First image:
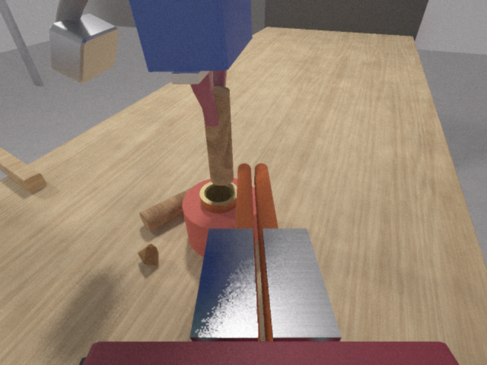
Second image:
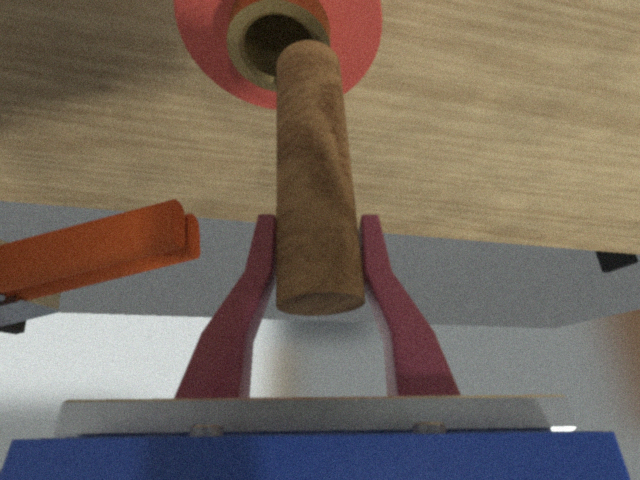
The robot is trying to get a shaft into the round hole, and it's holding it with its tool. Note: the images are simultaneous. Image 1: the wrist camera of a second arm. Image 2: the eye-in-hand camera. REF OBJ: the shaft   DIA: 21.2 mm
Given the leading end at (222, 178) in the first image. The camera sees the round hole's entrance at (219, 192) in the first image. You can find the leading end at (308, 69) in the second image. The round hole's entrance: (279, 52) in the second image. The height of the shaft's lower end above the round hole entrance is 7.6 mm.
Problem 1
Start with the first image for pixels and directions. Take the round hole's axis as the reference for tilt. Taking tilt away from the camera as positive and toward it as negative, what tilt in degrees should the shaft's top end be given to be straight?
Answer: -3°

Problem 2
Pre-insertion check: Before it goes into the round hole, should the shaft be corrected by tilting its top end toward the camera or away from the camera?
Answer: Its top end should be tilted 3° toward the camera.

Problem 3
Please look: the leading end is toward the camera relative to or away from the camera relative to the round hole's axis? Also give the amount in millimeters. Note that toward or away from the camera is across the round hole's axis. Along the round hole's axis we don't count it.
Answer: 9 mm away

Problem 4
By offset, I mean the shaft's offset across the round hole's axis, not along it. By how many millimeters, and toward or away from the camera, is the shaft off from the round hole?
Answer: 9 mm away from the camera.
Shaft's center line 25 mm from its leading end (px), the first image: (220, 154)
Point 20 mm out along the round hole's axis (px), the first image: (217, 174)
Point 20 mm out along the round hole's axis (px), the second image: (276, 96)
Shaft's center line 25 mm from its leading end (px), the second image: (311, 127)
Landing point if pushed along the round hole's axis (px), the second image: (308, 53)
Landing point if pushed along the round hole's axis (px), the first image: (222, 185)
